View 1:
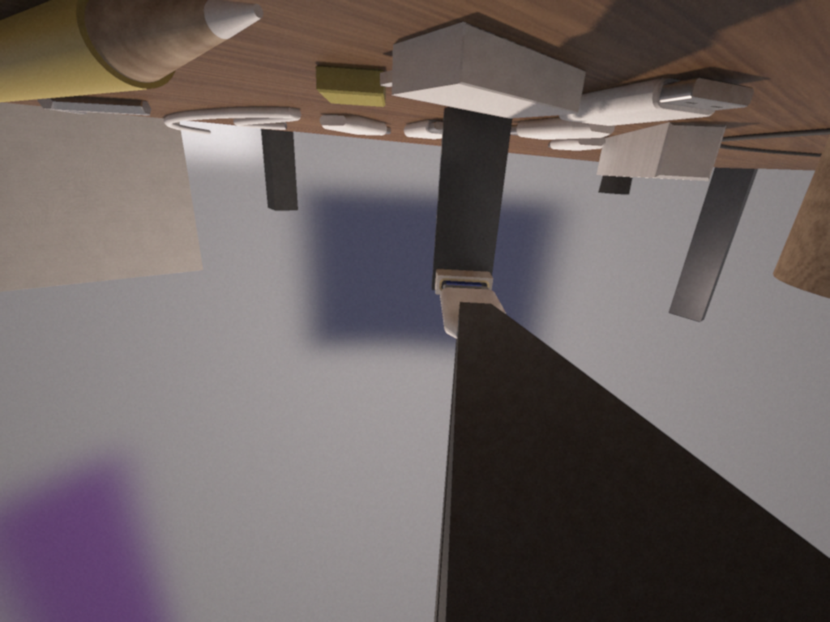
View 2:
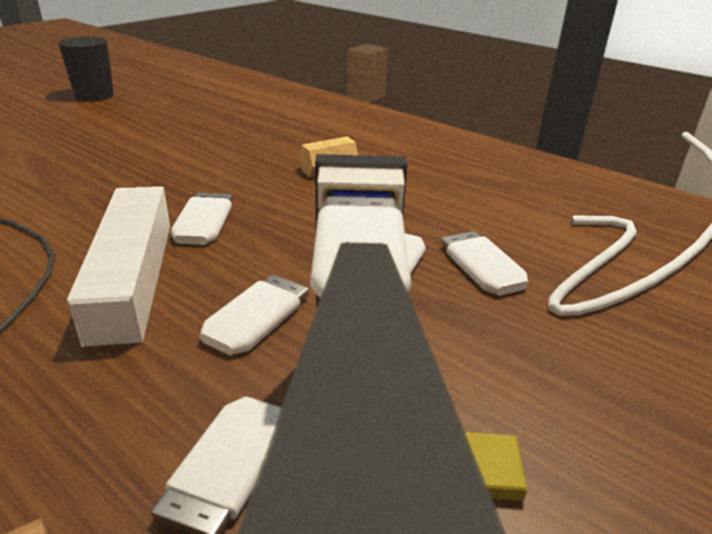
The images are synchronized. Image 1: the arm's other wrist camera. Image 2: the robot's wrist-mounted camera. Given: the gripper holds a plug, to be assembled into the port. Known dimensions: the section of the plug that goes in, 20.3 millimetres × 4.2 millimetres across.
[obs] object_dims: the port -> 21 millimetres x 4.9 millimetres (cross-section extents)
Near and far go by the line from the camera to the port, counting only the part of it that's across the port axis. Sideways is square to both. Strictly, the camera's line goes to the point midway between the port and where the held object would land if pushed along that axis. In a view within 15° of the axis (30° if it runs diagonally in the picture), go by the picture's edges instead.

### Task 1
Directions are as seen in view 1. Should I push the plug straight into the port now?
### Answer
Yes. It's lined up and straight, so guide it straight in.
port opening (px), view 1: [464, 286]
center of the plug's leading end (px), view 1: [465, 289]
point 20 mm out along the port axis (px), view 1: [469, 301]
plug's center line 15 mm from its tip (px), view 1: [469, 301]
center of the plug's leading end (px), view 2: [360, 203]
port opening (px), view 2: [360, 196]
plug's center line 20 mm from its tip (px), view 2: [360, 238]
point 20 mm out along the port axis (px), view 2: [360, 230]
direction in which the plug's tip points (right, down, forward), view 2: [0.00, -0.55, 0.83]
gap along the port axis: 4.7 mm
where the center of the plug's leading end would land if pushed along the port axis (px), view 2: [360, 196]
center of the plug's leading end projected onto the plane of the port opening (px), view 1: [464, 286]
